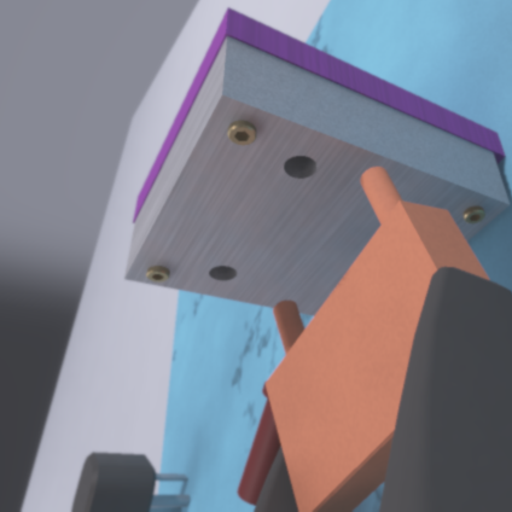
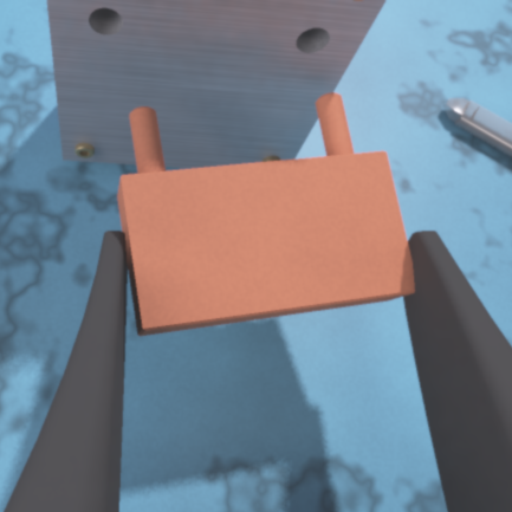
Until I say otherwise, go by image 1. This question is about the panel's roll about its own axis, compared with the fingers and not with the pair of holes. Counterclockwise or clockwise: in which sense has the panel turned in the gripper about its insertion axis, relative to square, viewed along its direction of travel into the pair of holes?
Clockwise
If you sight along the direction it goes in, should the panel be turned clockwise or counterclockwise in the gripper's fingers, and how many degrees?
Counterclockwise, 8 degrees
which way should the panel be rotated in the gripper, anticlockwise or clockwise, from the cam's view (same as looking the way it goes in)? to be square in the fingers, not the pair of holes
anticlockwise
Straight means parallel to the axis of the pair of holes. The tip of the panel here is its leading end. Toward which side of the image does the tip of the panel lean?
Left
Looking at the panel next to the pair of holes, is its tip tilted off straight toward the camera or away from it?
Its tip is tilted off away from the camera.
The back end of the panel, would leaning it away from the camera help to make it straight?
Yes
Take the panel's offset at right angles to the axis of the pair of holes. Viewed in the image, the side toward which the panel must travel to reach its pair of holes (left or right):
Left
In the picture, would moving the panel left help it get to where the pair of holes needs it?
Yes
